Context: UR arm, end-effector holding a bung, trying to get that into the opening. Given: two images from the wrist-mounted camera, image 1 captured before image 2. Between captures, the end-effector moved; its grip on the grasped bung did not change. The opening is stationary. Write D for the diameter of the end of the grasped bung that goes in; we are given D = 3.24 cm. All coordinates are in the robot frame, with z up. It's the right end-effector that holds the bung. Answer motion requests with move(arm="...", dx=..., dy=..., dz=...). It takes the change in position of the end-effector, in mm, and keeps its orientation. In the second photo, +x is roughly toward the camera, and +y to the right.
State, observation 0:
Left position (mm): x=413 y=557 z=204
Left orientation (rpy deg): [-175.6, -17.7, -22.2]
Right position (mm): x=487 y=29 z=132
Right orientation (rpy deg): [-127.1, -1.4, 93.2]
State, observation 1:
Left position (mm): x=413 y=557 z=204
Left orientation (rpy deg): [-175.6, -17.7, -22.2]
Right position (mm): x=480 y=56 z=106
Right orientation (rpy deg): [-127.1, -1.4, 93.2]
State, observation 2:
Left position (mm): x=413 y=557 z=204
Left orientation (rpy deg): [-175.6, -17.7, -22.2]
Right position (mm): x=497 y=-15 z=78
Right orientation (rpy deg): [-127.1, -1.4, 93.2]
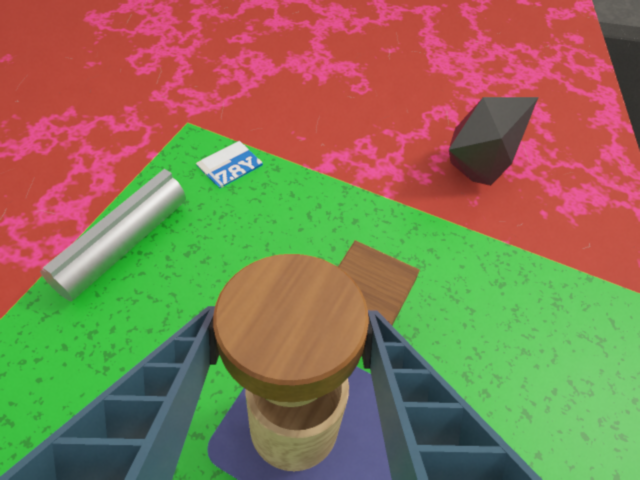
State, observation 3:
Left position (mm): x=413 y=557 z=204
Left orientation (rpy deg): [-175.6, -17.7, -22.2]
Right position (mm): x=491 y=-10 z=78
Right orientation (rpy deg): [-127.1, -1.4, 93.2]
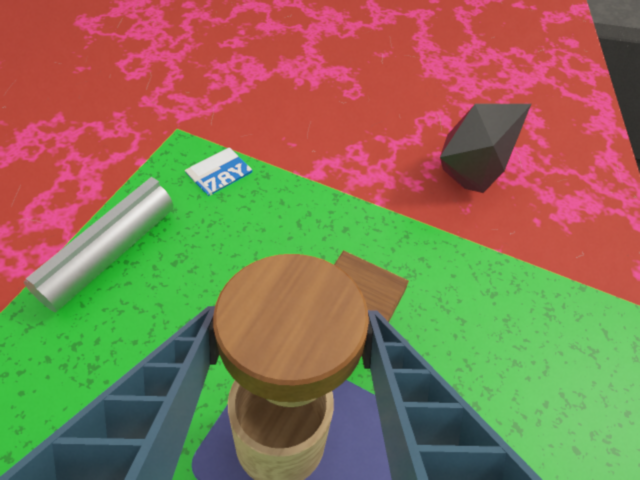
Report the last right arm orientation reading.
[-127.1, -1.4, 93.2]
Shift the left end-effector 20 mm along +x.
move(arm="left", dx=20, dy=0, dz=0)
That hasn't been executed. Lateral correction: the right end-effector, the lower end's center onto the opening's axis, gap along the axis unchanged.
move(arm="right", dx=6, dy=-3, dz=0)
